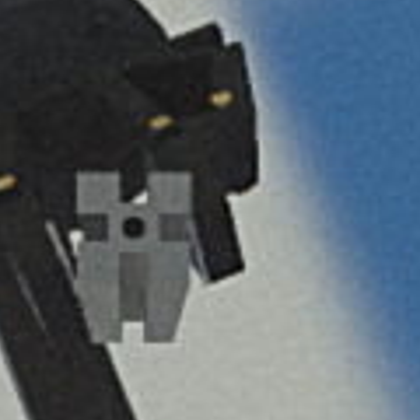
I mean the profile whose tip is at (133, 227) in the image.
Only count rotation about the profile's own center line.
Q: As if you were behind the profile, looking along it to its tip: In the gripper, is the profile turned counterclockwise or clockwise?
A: counterclockwise
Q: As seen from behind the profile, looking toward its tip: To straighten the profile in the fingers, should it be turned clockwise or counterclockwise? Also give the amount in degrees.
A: clockwise, 22°
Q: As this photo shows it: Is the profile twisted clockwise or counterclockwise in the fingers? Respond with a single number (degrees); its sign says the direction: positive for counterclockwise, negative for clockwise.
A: -22
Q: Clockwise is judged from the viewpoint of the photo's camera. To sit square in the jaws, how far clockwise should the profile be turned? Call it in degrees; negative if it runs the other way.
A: -22
